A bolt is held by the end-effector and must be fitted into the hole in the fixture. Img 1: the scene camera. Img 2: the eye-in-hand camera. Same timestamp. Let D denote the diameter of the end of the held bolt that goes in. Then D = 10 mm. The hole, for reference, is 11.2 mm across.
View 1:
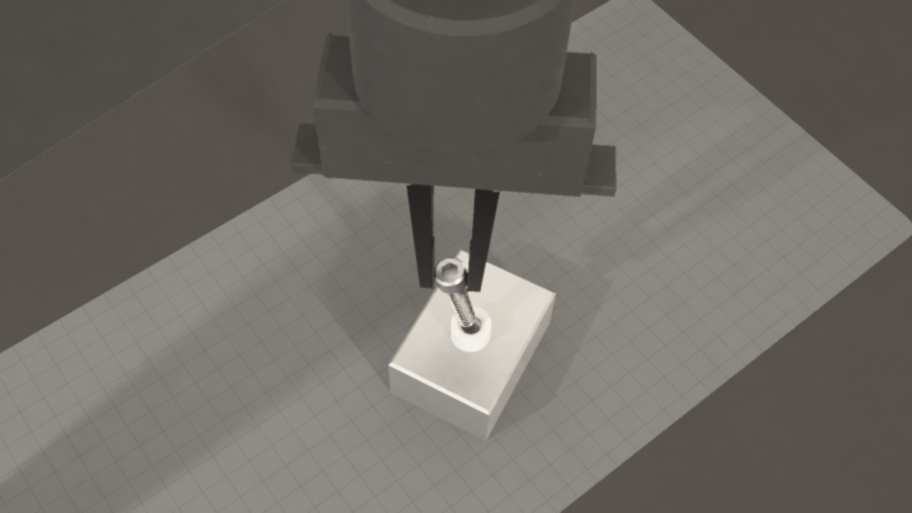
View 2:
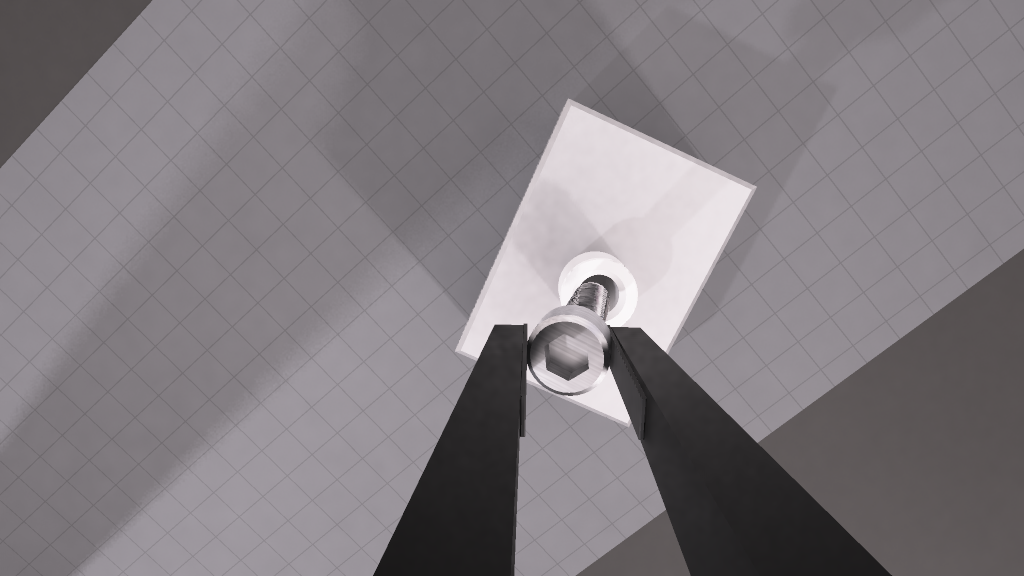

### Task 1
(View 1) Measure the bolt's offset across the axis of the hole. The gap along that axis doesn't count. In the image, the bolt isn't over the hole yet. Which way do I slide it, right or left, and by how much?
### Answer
Right, 2.5 mm
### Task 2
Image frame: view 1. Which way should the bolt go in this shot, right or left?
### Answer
It should go right.
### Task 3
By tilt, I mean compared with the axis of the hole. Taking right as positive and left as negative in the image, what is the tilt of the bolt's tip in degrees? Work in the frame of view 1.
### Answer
11.2°
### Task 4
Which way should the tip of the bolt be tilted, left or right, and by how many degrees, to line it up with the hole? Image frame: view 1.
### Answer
Left, 11.2 degrees
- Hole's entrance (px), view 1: (471, 323)
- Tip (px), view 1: (466, 318)
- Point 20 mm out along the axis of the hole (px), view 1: (472, 304)
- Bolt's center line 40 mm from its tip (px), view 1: (452, 279)
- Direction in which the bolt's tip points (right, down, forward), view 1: [0.17, 0.52, 0.84]
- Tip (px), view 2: (591, 300)
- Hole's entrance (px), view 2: (599, 296)
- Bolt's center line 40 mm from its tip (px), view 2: (572, 344)
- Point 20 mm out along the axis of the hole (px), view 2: (609, 314)
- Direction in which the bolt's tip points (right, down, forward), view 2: [0.23, -0.20, 0.95]
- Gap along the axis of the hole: 4.5 mm
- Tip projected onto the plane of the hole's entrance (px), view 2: (589, 296)
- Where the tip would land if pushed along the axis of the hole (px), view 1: (466, 322)
